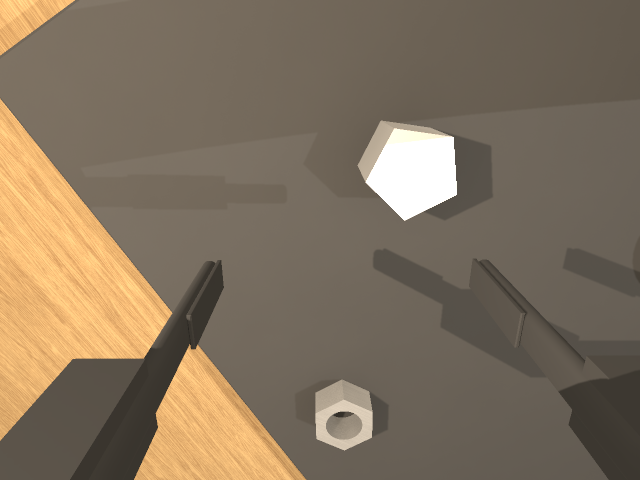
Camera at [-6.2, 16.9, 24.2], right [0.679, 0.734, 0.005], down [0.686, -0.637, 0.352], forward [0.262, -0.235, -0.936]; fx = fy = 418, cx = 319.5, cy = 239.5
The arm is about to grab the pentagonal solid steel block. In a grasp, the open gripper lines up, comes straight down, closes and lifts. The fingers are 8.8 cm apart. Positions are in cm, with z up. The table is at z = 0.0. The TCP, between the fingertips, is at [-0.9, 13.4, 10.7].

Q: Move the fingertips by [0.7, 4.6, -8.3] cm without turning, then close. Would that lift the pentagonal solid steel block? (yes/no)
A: yes

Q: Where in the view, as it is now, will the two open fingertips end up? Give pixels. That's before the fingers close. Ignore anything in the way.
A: [327, 159] and [496, 159]

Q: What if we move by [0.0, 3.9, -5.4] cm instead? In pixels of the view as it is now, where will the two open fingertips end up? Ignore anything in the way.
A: [306, 170] and [500, 169]

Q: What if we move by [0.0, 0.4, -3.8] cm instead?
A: [247, 231] and [447, 230]

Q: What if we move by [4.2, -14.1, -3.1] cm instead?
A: [113, 465] and [278, 464]

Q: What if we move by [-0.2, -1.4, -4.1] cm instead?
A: [217, 250] and [412, 249]

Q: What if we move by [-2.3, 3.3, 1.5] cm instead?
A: [229, 171] and [534, 169]

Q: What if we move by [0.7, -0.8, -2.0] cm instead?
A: [232, 274] and [447, 273]

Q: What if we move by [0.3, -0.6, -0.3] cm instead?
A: [219, 286] and [458, 285]

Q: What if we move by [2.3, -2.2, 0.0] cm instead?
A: [227, 349] and [457, 348]
